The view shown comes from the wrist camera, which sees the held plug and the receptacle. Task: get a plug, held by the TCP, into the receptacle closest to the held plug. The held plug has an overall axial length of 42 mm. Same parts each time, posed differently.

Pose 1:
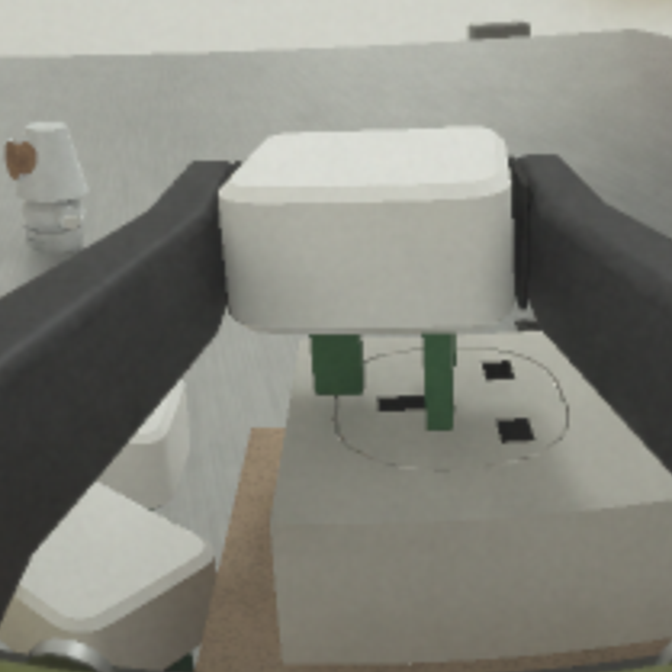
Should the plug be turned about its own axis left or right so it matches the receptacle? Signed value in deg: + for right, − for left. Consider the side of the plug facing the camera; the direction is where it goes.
6
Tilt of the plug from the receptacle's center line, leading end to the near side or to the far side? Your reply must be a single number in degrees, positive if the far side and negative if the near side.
0
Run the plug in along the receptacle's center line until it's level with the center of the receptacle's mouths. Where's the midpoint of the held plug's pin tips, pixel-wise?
[385, 407]

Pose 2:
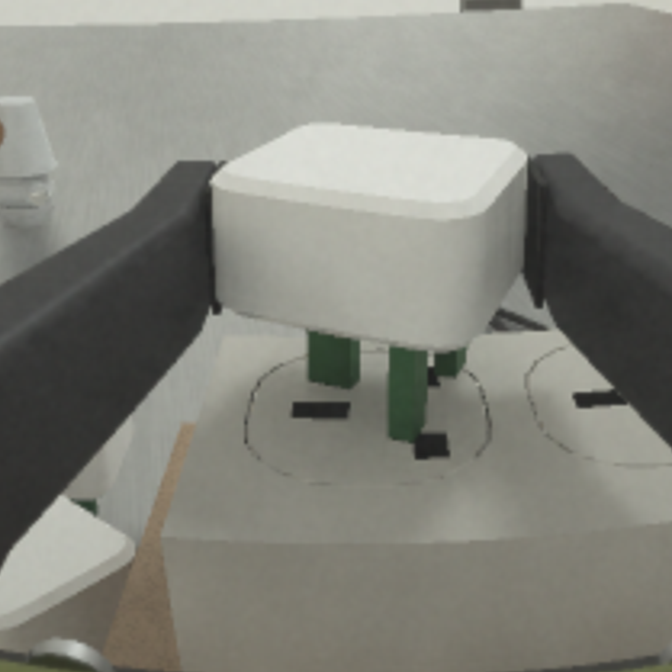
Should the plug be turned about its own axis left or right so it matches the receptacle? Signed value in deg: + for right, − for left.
22
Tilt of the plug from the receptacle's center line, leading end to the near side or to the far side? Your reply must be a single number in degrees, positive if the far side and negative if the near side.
0
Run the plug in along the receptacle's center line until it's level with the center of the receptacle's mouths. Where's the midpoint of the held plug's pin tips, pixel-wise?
[375, 392]

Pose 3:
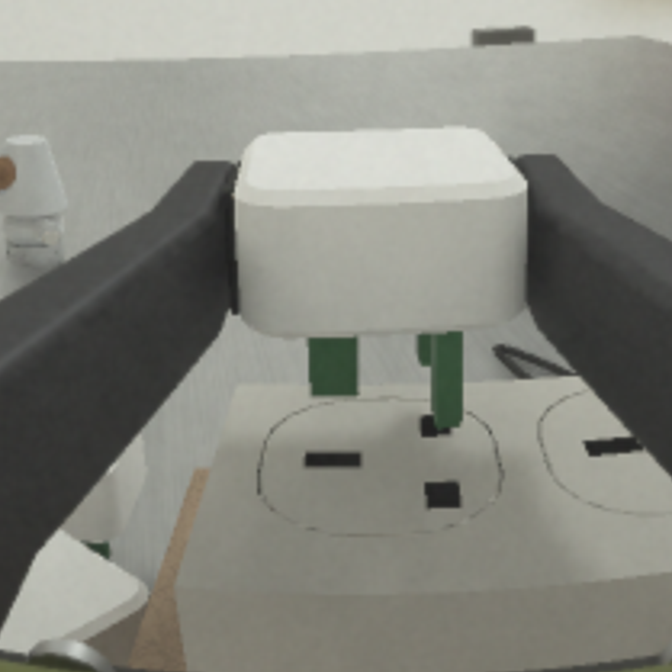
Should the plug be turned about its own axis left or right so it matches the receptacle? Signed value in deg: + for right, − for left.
-4
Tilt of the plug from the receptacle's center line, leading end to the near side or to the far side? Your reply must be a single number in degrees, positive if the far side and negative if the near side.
1
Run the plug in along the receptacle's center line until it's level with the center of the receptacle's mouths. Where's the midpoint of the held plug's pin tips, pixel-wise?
[380, 436]

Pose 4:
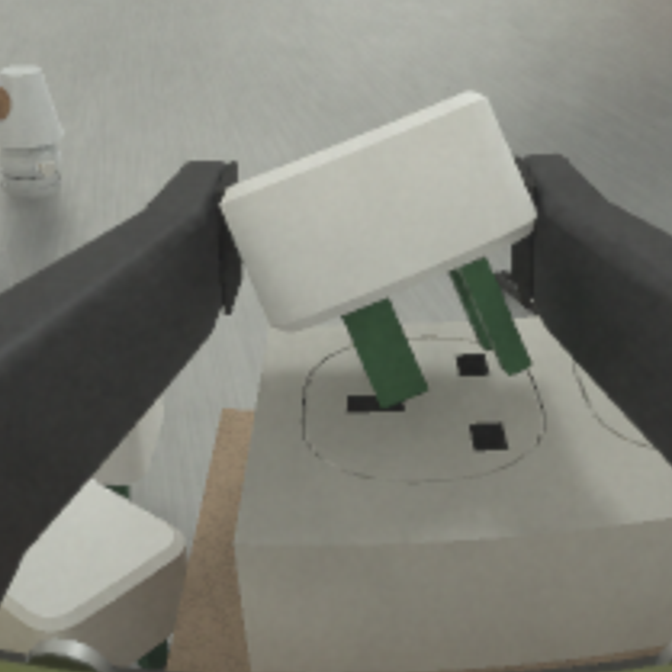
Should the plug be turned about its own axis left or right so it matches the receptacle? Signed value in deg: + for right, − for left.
-5
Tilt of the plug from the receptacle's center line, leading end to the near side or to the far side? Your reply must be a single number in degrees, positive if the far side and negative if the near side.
-18
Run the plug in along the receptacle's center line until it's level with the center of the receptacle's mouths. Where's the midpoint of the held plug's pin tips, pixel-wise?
[449, 409]

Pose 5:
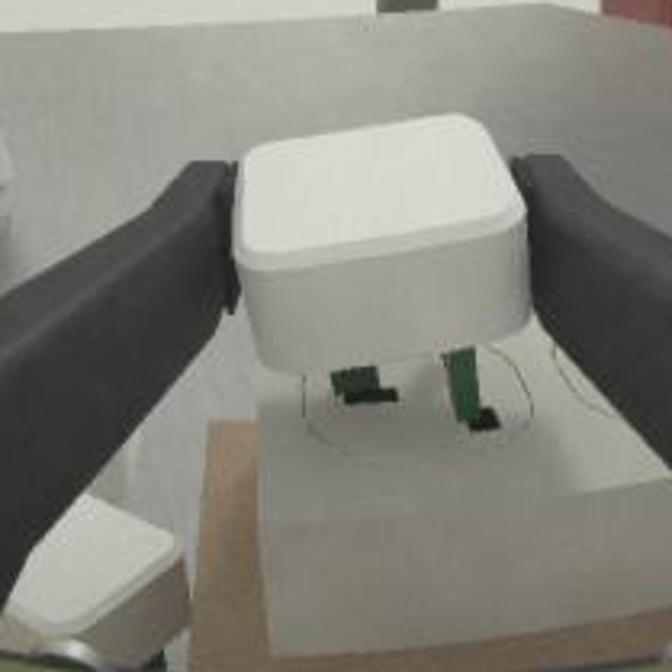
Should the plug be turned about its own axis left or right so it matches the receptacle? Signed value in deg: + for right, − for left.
0
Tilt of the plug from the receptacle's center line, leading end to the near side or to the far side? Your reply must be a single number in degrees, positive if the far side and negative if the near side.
12
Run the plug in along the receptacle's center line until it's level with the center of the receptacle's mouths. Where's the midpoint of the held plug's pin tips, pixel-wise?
[399, 390]
